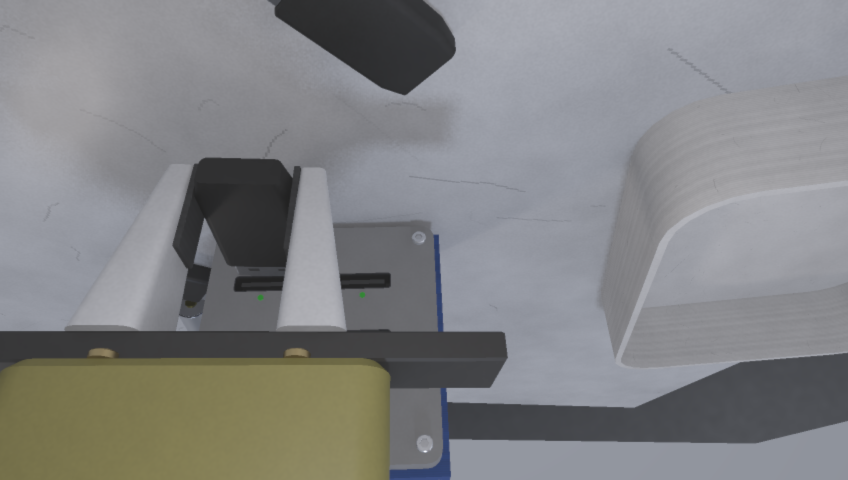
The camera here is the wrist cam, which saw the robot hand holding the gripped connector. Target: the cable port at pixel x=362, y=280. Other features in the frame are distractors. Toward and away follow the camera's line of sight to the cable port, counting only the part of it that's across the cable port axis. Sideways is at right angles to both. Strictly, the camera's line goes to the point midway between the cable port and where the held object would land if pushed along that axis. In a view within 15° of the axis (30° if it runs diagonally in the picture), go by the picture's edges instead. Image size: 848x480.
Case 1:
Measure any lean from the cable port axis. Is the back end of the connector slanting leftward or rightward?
It slants rightward.

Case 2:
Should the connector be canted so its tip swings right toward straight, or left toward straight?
Right

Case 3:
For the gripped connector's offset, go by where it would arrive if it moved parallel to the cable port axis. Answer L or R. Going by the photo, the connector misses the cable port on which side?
L

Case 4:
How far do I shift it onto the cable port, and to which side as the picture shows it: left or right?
25.3 mm to the right
